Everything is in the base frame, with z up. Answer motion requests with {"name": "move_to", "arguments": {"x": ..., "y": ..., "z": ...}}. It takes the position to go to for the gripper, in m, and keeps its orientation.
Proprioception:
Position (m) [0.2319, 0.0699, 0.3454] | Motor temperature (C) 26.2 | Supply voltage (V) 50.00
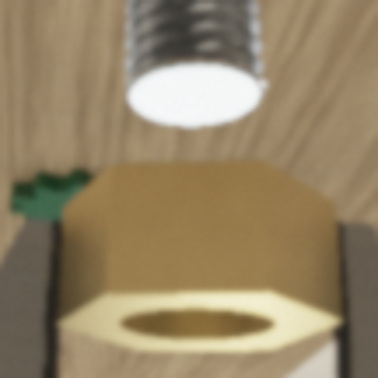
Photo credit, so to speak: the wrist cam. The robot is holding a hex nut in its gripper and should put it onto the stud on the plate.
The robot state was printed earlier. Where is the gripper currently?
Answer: [0.2319, 0.0699, 0.3454]

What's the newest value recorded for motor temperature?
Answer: 26.2 C
